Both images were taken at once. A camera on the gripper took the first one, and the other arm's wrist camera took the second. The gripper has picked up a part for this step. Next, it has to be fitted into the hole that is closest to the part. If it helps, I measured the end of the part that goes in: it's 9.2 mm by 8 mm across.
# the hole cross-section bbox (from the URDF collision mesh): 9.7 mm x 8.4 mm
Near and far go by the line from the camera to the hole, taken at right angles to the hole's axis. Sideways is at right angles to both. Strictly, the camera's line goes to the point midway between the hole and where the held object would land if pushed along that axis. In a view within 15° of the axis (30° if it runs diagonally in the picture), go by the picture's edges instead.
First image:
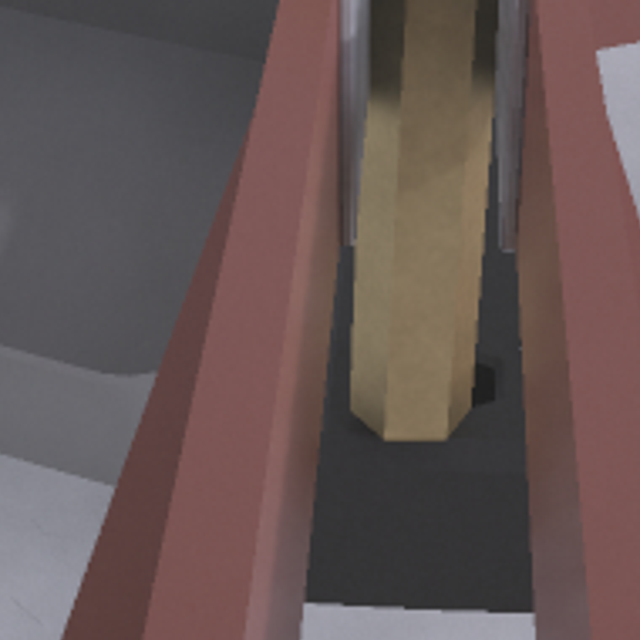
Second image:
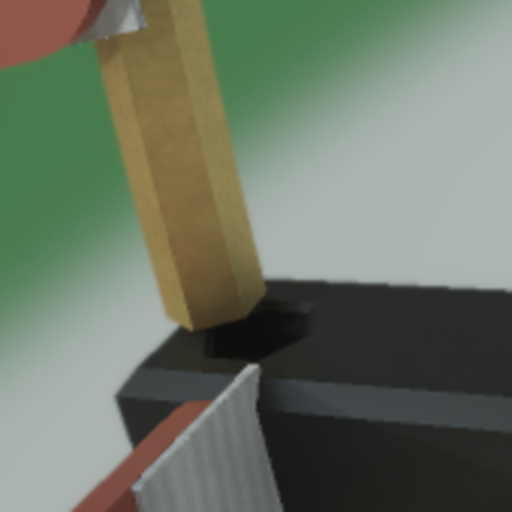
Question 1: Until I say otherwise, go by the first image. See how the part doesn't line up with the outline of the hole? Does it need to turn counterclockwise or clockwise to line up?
counterclockwise
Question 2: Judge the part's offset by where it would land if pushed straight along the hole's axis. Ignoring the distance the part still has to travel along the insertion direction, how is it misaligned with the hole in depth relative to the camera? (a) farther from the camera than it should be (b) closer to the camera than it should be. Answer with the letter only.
b
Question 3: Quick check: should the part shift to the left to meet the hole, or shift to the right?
It should shift to the right.
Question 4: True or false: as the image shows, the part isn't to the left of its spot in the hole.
False
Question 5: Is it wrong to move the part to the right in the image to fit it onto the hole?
No
